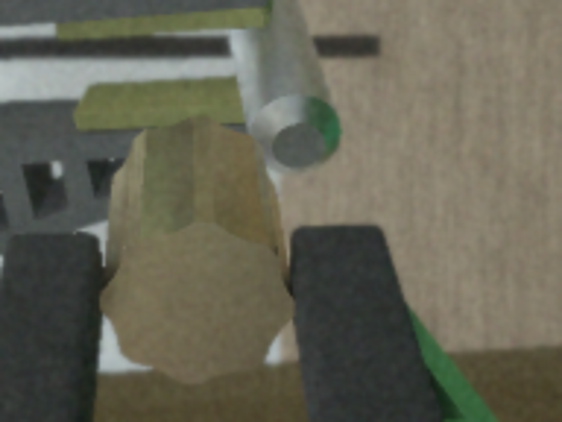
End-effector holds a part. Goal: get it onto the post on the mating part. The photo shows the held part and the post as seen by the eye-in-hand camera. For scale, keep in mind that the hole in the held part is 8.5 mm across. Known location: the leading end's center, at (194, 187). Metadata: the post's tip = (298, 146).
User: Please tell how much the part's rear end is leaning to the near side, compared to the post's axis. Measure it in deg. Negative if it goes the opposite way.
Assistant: 4
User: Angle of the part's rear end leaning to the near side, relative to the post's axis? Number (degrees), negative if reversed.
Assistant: 4
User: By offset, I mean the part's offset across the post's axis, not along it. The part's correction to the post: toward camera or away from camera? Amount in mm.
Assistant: Toward camera, 2 mm.
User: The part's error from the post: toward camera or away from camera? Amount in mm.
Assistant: Away from camera, 2 mm.
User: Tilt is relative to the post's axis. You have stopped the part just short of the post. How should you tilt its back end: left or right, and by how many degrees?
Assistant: Right, 2°
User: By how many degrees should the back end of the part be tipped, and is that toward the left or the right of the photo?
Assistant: 2°, toward the right.
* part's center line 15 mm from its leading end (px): (197, 290)
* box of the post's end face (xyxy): [272, 123, 324, 168]
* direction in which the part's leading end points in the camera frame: [-0.02, -0.39, 0.92]
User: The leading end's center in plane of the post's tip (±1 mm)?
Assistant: yes
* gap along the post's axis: 1 mm
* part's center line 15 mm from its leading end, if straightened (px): (205, 300)
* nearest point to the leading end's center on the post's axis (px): (299, 149)
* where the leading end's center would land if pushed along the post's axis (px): (193, 183)
